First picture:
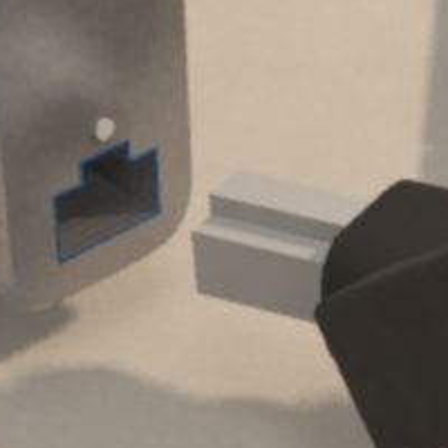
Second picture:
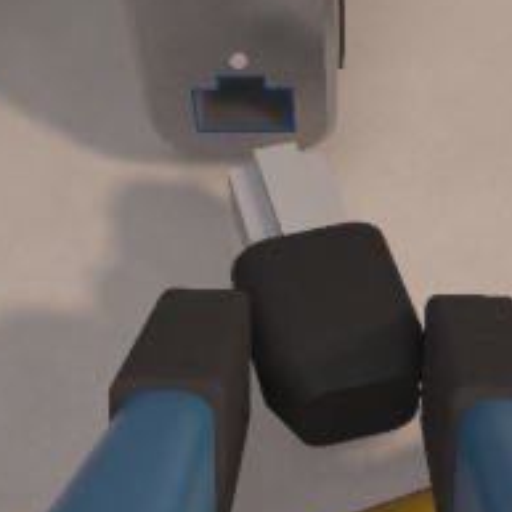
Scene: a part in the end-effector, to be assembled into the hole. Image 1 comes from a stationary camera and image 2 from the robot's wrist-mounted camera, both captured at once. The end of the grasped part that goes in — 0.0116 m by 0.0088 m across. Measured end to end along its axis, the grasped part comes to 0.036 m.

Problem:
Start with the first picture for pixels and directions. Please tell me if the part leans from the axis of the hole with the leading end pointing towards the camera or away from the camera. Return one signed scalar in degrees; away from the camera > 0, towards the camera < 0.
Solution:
-9
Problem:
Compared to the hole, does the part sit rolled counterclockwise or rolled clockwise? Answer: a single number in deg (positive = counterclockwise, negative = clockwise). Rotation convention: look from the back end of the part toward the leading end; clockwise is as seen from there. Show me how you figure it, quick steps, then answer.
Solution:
Across its leading end, its midline runs from (222,191) to (228,273)
Matched to the hole, that would run from (221,192) to (229,273)
So it's rolled about 2° clockwise
Answer: -2
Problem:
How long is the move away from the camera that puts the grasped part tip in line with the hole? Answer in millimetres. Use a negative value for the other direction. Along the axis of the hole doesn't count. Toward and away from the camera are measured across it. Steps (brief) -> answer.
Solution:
The first picture: leading end at (225,233), hole at (108,205)
The second picture: leading end at (275,178), hole at (244,110)
Let g be the gap along the axis, d the offset away from the first picture's camera, and s the offset downward in the first picture
s ≈ -3.5 mm
In the first picture it looks 10.6 mm out along the axis: 0.75 g + 0.66 d + 0.01 s = 10.6
In the second picture it looks 4.4 mm across the axis (right is positive): 0.78 d - 0.62 s = 4.4
Solving: g = 11.7 mm, d = 2.9 mm
Answer: -2.9
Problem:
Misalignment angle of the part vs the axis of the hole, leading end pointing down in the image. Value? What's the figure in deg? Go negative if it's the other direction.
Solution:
15
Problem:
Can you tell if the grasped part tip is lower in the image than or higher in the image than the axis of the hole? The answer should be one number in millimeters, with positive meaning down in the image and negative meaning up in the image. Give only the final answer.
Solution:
-3.5
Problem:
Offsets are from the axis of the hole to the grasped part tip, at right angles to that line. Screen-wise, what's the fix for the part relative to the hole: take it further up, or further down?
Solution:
Take it further down on the screen.
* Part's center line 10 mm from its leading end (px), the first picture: (318,256)
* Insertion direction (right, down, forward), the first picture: [-0.71, -0.43, 0.56]
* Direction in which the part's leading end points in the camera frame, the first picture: [-0.88, -0.23, 0.41]
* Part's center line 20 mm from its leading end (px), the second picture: (319,299)
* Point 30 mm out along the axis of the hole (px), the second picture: (228,304)
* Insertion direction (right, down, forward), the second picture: [0.03, -0.84, 0.54]
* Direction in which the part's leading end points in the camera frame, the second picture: [-0.26, -0.76, 0.59]
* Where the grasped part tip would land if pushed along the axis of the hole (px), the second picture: (279,108)
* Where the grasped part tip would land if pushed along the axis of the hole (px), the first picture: (144,184)
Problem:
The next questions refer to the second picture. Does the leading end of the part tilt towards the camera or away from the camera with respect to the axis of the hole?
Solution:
Away
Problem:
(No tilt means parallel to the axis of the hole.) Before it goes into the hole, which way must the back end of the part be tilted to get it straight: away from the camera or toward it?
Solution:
The back end must be tilted 6° away from the camera.
